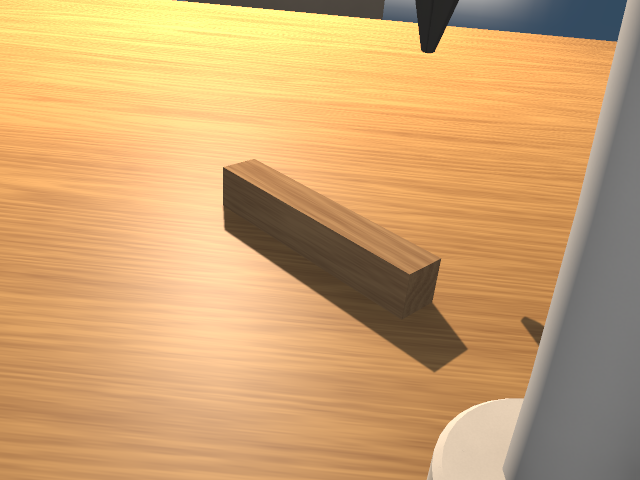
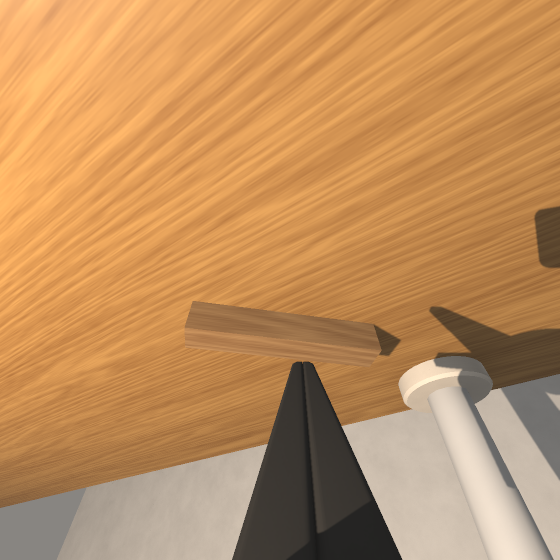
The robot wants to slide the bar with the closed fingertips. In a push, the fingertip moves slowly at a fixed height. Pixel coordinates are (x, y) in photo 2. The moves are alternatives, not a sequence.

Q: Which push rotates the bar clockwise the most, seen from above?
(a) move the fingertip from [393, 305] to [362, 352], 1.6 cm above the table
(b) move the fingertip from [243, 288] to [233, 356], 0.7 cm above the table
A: (a)

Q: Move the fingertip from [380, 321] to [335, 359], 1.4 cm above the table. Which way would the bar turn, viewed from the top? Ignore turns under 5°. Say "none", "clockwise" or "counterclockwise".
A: clockwise

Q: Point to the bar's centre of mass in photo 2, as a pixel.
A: [283, 335]

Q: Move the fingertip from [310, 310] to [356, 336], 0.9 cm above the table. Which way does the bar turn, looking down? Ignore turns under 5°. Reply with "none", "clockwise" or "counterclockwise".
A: clockwise

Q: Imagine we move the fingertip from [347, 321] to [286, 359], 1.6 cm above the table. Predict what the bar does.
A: It slides, and turns clockwise by about 35° (seen from above).

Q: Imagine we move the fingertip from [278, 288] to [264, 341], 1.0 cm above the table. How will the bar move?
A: It slides, and turns counterclockwise by about 25° (seen from above).

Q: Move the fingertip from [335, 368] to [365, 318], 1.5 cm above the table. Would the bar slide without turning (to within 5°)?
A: No.

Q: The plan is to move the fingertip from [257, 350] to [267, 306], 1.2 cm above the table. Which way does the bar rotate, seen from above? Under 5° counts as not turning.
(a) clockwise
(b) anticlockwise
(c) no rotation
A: a

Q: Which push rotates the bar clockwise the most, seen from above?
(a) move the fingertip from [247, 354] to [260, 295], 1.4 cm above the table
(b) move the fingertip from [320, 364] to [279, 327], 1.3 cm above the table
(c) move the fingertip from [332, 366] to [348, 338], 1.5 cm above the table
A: (a)
